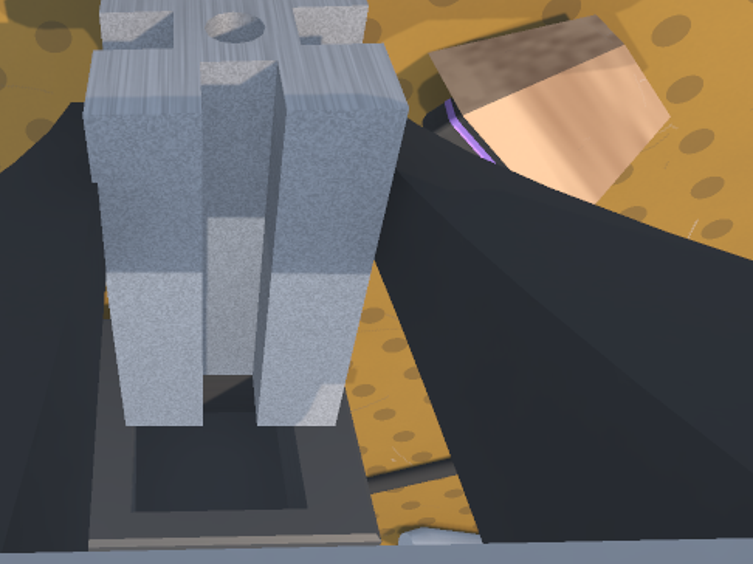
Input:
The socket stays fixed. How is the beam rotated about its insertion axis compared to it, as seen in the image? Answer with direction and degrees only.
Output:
clockwise 2 degrees

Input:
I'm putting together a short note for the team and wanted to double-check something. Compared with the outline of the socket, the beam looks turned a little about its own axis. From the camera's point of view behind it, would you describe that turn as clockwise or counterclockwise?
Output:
Clockwise

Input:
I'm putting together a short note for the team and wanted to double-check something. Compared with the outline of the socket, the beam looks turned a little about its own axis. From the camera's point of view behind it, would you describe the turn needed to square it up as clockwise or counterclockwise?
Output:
Counterclockwise

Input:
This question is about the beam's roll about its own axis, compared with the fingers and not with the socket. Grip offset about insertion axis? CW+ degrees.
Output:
+2°

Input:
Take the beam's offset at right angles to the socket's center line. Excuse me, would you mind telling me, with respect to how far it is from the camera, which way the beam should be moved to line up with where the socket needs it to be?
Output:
Farther from the camera

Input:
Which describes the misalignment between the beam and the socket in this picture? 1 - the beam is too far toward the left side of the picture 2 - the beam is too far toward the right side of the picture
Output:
2

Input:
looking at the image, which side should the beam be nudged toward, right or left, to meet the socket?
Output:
left

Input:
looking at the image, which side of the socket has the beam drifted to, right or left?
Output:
right
